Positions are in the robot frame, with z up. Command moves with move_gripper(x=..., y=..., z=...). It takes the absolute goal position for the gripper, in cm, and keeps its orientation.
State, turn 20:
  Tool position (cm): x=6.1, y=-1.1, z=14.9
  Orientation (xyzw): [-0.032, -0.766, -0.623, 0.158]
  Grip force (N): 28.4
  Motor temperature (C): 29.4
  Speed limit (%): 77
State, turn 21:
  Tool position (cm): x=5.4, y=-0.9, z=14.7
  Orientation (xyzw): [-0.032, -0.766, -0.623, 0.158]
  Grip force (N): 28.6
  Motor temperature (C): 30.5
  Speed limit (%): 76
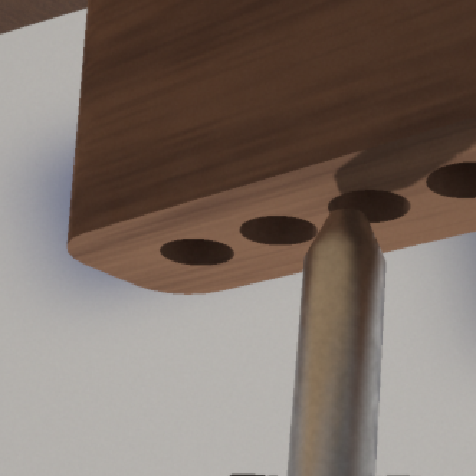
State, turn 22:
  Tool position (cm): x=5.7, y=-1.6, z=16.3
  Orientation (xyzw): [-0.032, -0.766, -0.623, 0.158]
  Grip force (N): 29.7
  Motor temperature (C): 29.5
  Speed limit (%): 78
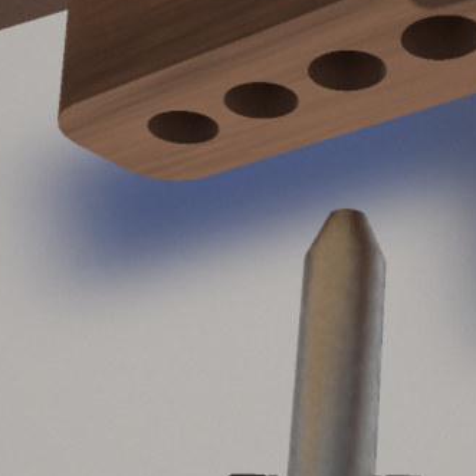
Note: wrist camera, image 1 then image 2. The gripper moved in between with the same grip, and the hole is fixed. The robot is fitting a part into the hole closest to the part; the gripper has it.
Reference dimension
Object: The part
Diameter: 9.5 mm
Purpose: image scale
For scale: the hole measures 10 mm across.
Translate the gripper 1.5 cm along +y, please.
move_gripper(x=5.7, y=-0.1, z=16.3)

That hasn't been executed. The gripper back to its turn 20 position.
move_gripper(x=6.1, y=-1.1, z=14.9)
